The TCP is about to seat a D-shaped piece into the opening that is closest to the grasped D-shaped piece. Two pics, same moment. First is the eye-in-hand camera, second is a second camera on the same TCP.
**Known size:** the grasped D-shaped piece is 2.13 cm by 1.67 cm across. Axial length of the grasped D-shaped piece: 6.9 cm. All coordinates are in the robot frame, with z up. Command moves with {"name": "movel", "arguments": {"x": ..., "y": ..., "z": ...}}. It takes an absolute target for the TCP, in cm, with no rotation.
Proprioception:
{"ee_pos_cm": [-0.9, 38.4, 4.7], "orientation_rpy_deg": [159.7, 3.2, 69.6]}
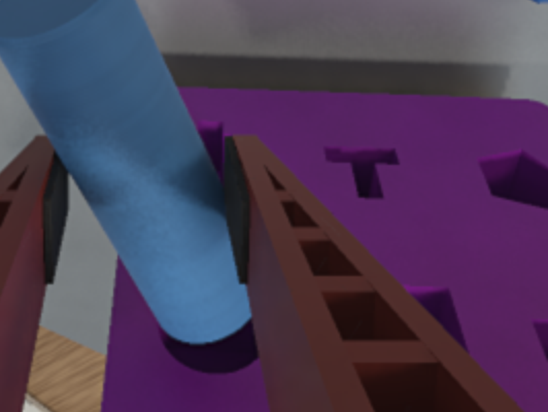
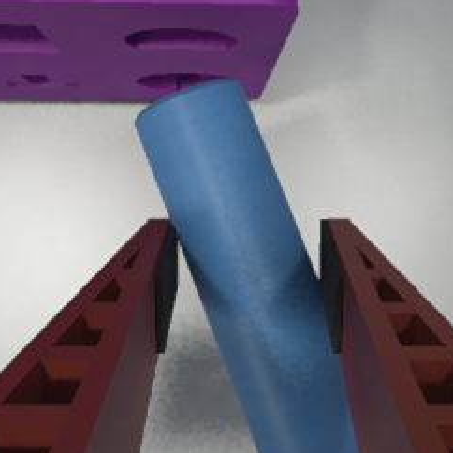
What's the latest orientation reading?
[159.7, 3.2, 69.6]
